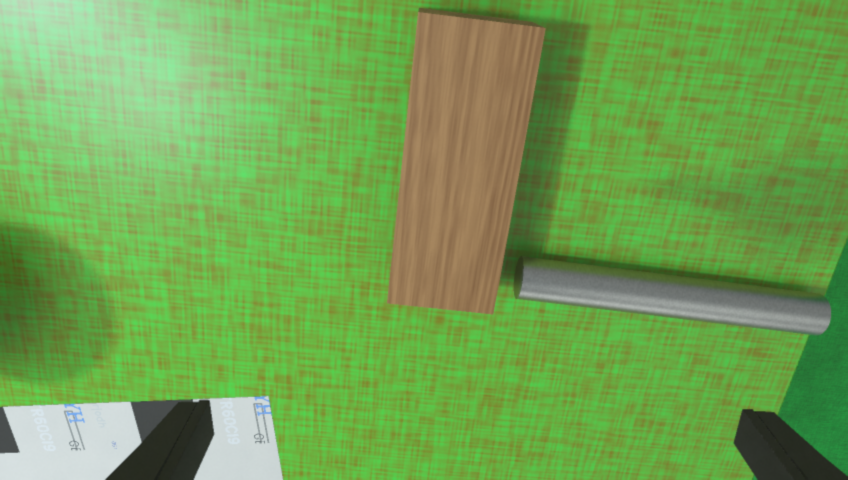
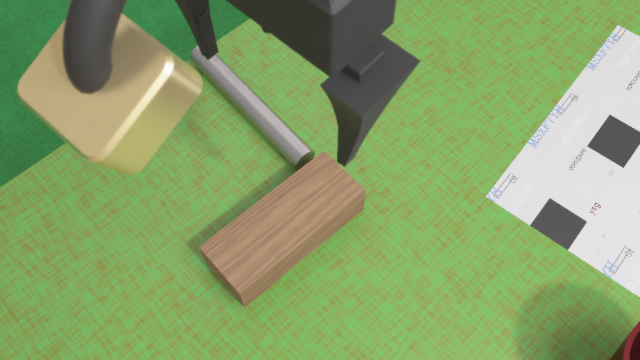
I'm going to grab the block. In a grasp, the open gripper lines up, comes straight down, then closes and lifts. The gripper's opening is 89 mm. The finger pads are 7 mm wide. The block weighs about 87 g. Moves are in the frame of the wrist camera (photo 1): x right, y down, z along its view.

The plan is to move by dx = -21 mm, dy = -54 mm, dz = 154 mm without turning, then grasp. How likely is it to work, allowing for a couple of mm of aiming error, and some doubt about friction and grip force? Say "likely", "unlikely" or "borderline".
borderline

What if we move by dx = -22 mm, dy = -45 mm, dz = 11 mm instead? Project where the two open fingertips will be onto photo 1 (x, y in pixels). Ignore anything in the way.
(116, 158) and (590, 168)

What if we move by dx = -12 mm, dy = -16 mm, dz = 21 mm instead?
(188, 307) and (627, 315)

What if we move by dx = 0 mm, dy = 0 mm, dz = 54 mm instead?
(283, 357) and (632, 363)

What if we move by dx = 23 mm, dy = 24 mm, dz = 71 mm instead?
(378, 430) and (693, 435)

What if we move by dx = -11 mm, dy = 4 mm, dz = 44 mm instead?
(226, 381) and (598, 387)
